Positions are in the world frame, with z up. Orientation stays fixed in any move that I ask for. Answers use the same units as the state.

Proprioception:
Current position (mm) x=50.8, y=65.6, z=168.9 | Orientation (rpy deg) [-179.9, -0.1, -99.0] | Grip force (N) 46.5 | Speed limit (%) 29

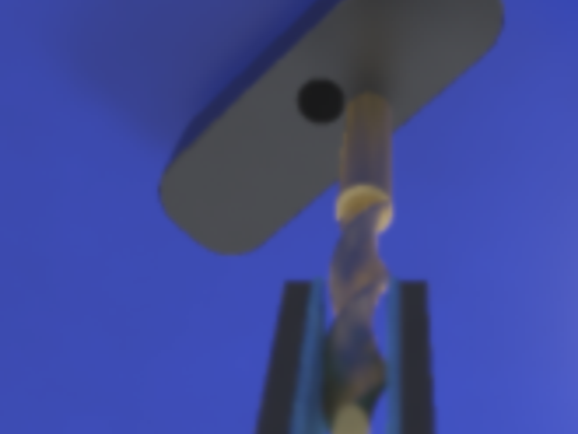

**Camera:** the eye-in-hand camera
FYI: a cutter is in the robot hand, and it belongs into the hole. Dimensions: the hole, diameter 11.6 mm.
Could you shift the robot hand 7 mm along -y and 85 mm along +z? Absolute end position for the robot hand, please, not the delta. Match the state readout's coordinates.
x=50.8, y=58.6, z=253.9
